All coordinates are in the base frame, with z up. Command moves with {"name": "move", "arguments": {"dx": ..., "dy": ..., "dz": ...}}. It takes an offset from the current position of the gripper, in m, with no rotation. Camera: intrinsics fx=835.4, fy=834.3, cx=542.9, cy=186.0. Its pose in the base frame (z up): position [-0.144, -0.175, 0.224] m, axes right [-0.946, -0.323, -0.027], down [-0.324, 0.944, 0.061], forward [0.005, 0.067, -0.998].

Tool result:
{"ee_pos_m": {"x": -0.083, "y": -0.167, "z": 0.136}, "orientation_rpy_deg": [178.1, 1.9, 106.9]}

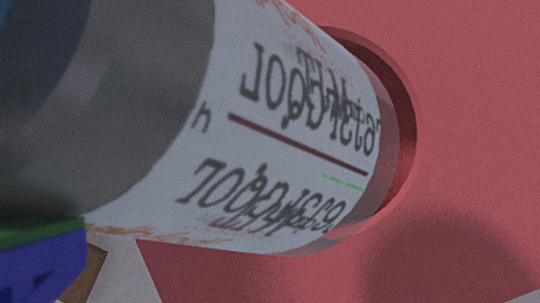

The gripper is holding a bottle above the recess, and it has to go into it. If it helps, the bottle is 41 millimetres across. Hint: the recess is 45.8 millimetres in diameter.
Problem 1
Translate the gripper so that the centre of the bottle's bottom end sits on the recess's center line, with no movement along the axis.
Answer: {"name": "move", "arguments": {"dx": 0.008, "dy": -0.001, "dz": 0.000}}

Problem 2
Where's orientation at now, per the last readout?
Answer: [178.1, 1.9, 106.9]
